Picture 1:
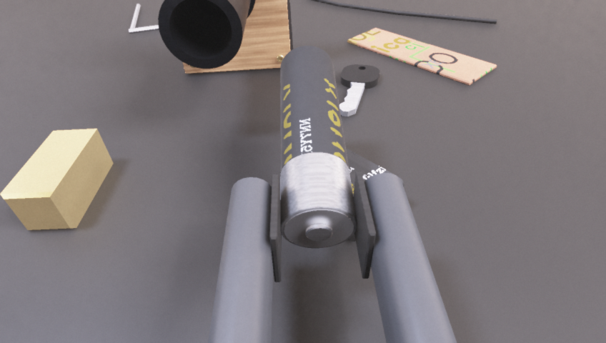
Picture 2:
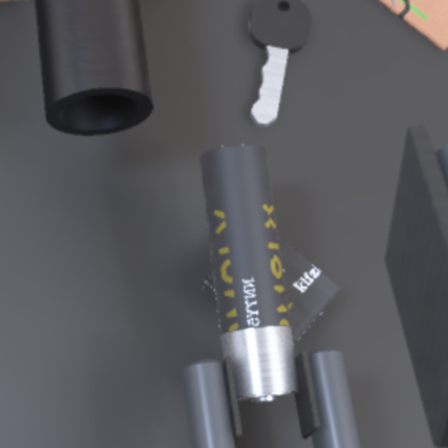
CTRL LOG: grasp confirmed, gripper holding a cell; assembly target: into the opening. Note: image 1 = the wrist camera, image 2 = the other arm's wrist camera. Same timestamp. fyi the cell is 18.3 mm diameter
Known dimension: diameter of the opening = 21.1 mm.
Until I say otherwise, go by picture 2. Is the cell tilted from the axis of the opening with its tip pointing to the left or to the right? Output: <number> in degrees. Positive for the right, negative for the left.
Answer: +1
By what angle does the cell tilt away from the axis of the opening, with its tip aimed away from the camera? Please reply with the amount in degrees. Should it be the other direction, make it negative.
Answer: -9
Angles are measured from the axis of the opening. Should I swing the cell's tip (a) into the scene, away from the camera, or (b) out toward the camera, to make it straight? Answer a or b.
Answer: a
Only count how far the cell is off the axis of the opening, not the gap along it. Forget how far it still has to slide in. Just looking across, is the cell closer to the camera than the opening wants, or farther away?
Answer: farther away
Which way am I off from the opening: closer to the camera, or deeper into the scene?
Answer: Deeper into the scene.
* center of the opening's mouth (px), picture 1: [200, 30]
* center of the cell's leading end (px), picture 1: [306, 68]
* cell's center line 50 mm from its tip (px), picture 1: [315, 181]
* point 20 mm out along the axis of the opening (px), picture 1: [190, 54]
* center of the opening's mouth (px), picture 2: [99, 112]
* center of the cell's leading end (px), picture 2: [232, 152]
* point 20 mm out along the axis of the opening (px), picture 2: [107, 182]
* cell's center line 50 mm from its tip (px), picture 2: [256, 337]
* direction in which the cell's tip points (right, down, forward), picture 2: [-0.10, -0.96, 0.26]
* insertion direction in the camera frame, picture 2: [-0.12, -0.90, 0.41]
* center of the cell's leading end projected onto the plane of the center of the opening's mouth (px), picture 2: [227, 121]
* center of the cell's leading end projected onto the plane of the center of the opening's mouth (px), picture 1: [305, 57]
